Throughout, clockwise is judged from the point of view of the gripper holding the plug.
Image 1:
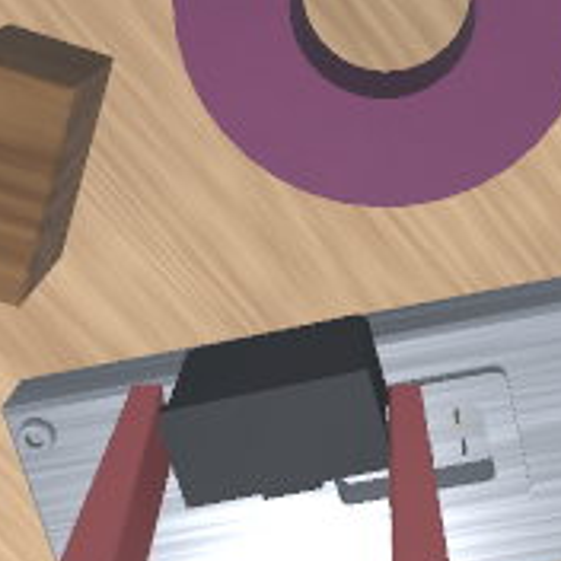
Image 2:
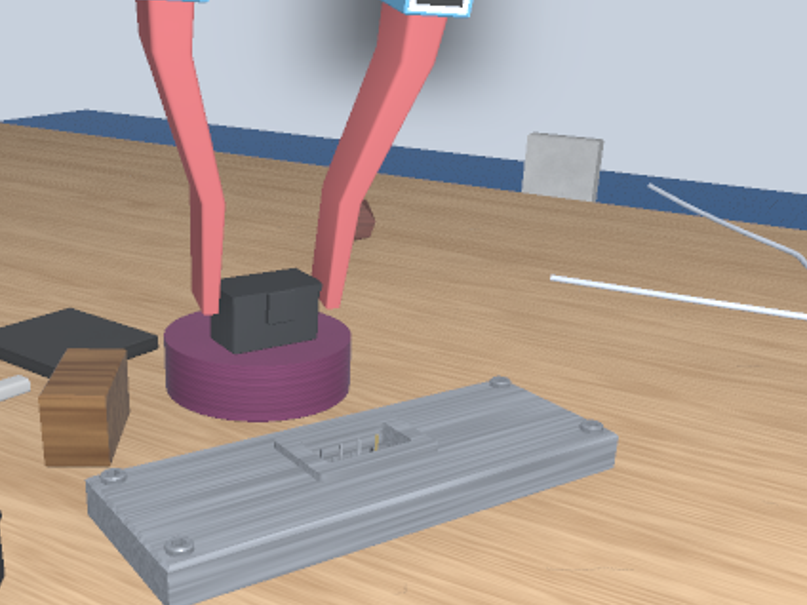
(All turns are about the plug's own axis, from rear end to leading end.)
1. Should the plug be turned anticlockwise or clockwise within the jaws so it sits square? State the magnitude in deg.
Clockwise, 14.0°
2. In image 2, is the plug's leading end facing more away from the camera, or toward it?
Away
